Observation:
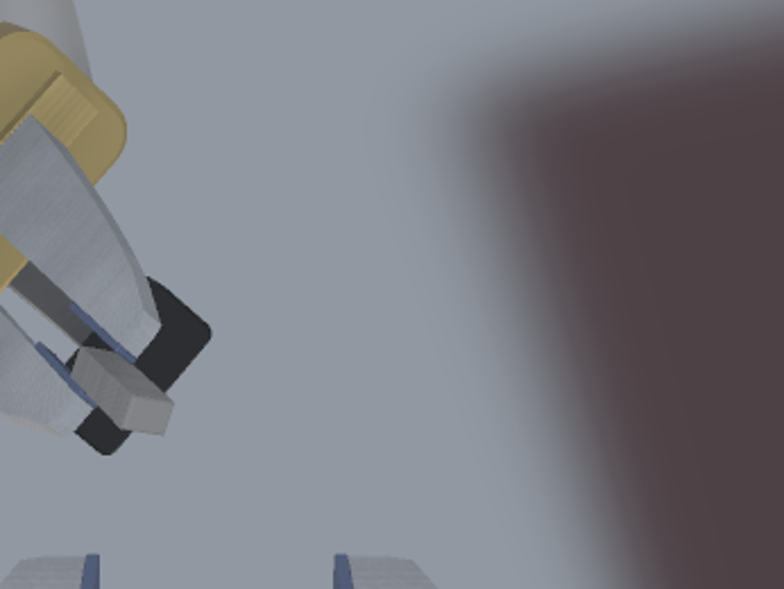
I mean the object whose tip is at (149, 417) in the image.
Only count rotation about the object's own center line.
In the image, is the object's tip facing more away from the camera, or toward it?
Toward
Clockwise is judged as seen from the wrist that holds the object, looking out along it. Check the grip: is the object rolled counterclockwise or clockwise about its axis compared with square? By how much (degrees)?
25° clockwise
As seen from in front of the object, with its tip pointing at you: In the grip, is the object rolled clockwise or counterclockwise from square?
Counterclockwise
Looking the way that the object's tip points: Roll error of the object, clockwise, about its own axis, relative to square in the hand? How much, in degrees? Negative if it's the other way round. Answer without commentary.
25
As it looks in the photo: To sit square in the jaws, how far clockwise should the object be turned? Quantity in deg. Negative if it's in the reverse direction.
25
